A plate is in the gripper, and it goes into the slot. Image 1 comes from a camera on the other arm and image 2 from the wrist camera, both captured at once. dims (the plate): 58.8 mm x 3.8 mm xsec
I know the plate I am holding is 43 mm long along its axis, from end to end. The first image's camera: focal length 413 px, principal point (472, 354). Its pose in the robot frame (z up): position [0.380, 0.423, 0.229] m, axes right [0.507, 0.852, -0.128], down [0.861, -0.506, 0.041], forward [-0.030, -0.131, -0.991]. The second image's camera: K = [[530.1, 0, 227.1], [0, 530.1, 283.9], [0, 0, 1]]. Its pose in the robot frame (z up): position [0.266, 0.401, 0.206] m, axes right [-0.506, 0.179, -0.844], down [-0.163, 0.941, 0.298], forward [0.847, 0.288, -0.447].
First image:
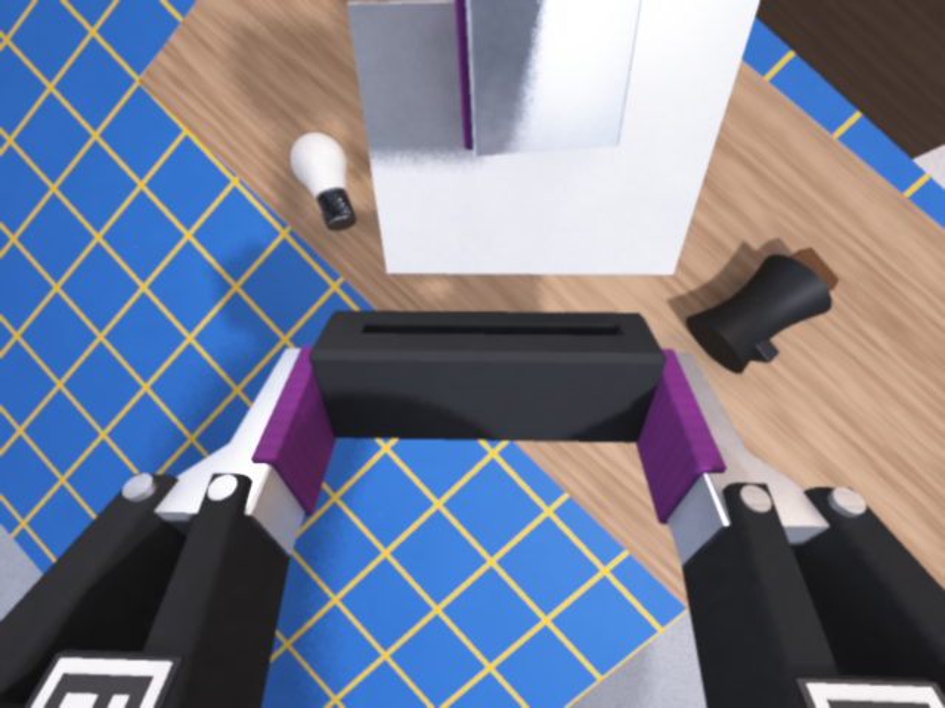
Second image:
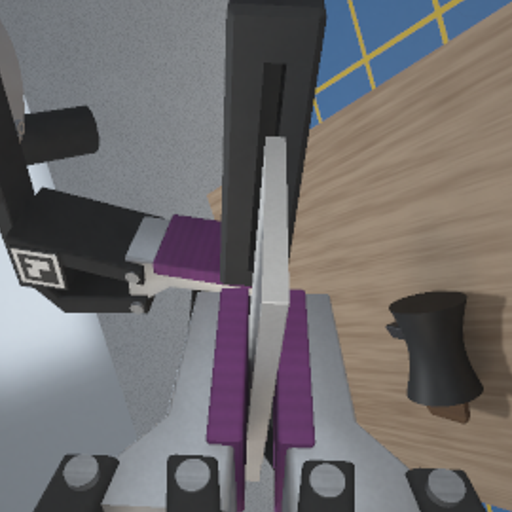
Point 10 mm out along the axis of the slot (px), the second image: (263, 210)
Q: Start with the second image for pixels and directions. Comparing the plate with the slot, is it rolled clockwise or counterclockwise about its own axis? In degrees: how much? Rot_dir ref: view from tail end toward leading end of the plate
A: 0°
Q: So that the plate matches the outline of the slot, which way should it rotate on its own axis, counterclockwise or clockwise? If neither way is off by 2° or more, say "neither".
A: neither
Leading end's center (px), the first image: (527, 270)
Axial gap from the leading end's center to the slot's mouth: 14.4 mm
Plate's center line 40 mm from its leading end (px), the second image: (260, 396)
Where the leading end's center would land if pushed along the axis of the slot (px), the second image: (264, 209)
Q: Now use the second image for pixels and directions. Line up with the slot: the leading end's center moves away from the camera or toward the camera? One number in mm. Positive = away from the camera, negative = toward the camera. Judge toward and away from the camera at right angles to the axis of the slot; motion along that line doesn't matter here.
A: -7.5
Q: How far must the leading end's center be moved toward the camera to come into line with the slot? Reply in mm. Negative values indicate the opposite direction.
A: 7.5
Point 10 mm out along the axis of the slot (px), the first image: (492, 290)
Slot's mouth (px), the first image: (491, 328)
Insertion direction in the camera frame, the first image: [0.01, 0.79, 0.61]
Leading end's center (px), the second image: (264, 248)
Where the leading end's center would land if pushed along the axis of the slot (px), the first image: (523, 327)
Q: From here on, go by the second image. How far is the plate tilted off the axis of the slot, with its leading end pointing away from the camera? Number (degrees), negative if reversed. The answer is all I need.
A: 0
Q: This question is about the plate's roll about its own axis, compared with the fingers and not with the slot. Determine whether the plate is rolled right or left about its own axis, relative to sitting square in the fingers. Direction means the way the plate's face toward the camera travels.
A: Right
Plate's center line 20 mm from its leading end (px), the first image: (535, 169)
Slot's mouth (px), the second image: (264, 184)
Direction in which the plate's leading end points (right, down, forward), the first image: [0.01, 0.79, 0.61]
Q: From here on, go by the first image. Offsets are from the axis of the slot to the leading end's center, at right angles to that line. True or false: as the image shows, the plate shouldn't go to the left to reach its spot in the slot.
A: False
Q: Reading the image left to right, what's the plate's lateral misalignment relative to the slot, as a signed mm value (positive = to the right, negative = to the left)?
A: +7.4 mm
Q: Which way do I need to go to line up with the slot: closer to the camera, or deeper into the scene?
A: Closer to the camera.
